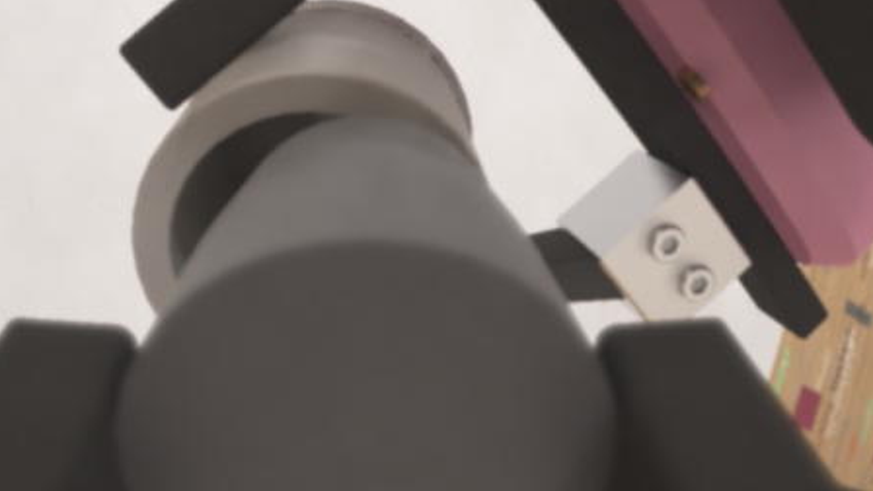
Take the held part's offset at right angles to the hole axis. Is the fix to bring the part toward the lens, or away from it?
Away from the lens, 3.3 mm.
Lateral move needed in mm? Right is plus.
-5.4 mm
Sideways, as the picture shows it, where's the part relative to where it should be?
Too far right
